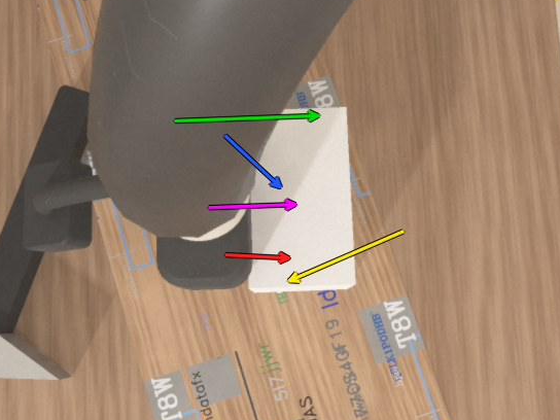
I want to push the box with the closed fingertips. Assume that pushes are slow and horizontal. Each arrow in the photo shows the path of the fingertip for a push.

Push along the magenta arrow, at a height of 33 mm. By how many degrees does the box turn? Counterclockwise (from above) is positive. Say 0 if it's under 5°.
0
